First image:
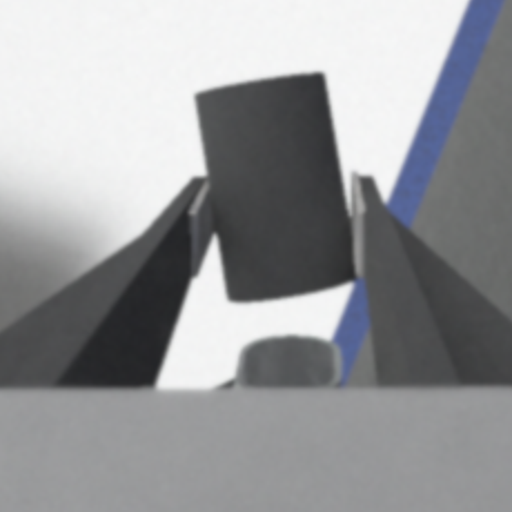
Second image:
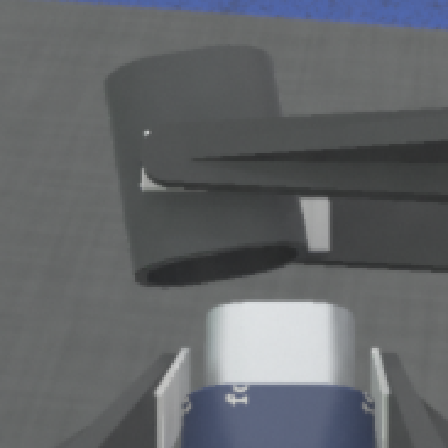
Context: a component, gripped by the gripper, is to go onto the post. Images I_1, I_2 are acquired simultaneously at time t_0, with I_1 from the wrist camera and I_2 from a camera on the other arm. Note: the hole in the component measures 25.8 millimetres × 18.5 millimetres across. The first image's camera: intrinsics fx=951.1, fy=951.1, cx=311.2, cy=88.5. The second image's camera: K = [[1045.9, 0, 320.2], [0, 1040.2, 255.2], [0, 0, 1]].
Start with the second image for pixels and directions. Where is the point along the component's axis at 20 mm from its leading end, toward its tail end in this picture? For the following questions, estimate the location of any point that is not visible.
(203, 155)
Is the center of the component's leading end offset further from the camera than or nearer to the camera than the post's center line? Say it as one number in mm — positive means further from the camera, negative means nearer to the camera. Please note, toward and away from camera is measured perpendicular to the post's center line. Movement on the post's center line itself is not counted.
+1.4
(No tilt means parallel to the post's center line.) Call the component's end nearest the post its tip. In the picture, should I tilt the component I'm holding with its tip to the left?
Yes
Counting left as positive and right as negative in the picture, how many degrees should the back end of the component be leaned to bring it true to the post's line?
-11°
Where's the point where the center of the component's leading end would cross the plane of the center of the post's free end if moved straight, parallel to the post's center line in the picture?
(220, 320)
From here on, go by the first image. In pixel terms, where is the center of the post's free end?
(289, 362)
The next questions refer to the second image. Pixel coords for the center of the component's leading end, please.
(222, 266)
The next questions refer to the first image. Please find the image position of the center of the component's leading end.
(294, 284)
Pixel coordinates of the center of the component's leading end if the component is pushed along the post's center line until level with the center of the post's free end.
(295, 339)
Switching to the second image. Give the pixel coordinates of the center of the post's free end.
(280, 319)
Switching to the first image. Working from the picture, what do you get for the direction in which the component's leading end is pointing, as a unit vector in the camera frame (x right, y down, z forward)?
[0.17, 0.98, -0.06]
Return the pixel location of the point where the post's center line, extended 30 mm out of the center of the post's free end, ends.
(287, 181)
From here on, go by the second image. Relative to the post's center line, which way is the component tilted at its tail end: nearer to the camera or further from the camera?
nearer
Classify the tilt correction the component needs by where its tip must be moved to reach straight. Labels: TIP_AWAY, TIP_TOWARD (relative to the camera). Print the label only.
TIP_TOWARD
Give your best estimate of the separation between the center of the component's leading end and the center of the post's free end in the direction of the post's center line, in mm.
9.7
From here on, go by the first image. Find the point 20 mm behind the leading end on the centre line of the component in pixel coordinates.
(275, 168)
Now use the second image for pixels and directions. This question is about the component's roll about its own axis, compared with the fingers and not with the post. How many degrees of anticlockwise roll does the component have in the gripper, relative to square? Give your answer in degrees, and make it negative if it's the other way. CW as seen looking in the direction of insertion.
-1
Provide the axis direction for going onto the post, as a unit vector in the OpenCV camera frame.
[0.00, 0.92, -0.38]
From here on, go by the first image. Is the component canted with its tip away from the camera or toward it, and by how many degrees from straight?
Tip toward the camera, 11°
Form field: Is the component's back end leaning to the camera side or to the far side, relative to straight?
The back end leans 11° to the far side.
